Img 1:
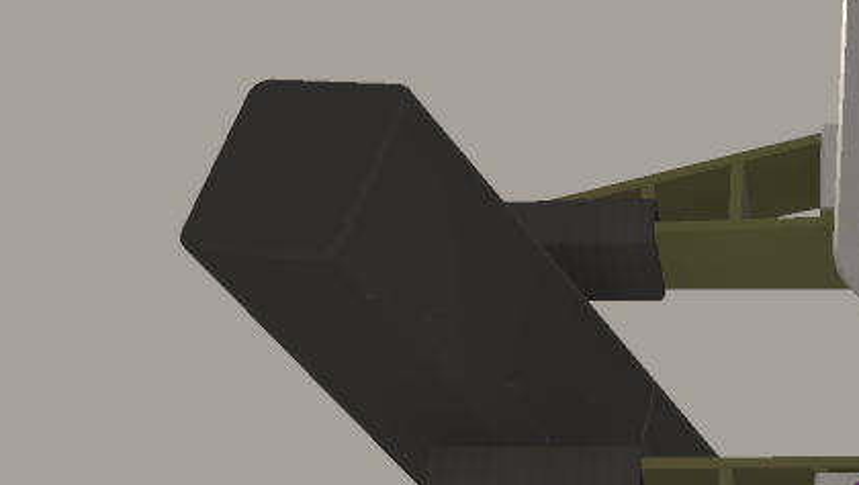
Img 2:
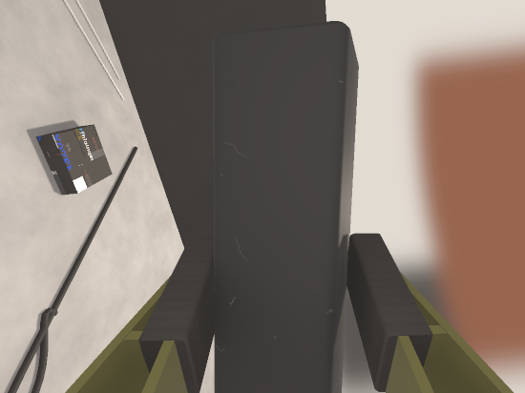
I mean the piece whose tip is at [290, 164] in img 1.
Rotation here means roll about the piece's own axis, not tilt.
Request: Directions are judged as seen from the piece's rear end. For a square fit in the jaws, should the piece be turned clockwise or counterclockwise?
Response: Clockwise
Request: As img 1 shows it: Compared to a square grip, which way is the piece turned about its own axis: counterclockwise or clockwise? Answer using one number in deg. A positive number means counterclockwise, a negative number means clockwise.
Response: -18
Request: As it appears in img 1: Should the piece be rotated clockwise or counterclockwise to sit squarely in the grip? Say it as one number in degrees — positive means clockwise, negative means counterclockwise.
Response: -18
